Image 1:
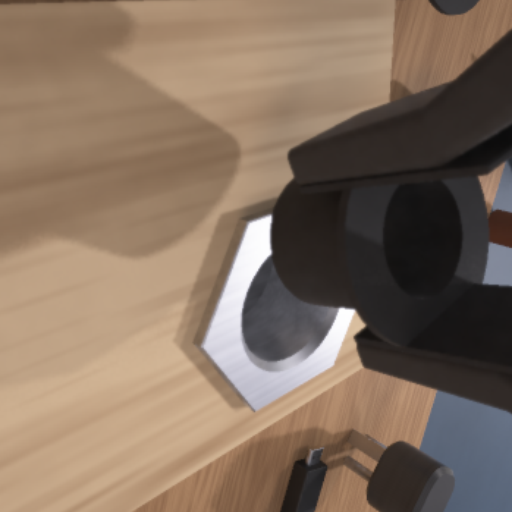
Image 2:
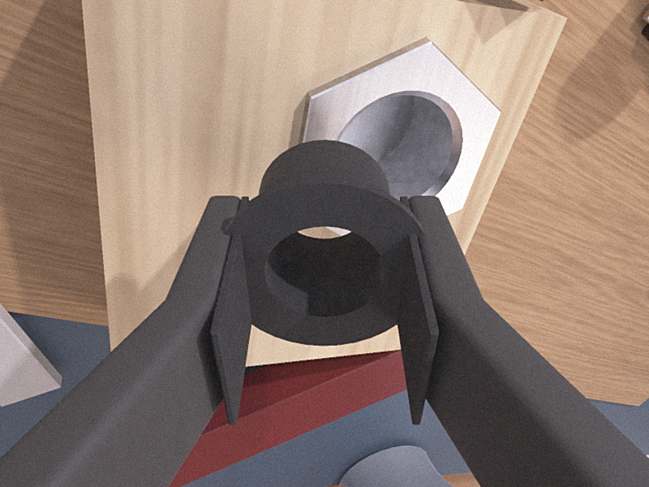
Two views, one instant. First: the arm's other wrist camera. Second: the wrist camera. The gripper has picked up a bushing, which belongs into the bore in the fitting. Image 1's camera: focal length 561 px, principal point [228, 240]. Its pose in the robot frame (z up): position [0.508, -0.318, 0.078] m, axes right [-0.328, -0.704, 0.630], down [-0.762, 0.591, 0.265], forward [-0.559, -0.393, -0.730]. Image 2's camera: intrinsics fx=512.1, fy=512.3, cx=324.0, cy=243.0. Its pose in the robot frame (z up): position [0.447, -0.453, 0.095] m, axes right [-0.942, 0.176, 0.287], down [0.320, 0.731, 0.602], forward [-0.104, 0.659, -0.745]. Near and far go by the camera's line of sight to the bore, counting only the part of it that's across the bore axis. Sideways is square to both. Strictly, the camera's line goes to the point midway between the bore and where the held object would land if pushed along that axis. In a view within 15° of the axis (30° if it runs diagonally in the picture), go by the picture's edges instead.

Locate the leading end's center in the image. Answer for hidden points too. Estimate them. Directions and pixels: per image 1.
[323, 236]
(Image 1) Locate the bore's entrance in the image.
[296, 303]
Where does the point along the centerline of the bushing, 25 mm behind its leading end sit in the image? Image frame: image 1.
[417, 236]
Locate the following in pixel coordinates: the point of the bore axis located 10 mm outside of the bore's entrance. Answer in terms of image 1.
[325, 317]
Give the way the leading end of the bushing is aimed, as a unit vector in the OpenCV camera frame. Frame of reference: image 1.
[-0.56, 0.00, 0.83]
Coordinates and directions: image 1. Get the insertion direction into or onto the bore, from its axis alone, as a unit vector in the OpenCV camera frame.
[-0.63, -0.26, 0.73]
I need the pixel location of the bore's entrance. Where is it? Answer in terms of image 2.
[396, 160]
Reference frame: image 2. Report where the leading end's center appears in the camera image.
[324, 199]
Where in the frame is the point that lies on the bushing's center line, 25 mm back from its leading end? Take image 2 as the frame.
[324, 269]
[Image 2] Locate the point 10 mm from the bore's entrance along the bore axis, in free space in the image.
[412, 180]
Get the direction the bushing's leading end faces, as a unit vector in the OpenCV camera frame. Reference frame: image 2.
[0.00, -0.62, 0.79]
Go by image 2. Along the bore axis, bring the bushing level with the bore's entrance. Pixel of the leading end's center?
[310, 173]
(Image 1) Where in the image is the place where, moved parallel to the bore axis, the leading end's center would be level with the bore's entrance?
[284, 223]
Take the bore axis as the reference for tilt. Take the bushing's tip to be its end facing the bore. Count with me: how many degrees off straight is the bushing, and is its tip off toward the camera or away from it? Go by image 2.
10 degrees, away from the camera.
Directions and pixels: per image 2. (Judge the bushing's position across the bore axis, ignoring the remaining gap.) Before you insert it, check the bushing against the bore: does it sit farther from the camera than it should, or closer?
Closer
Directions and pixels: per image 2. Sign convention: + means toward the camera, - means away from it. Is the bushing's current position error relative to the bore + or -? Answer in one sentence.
The error is +.
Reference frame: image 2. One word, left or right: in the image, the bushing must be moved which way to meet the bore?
right
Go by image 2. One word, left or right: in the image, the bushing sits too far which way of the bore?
left
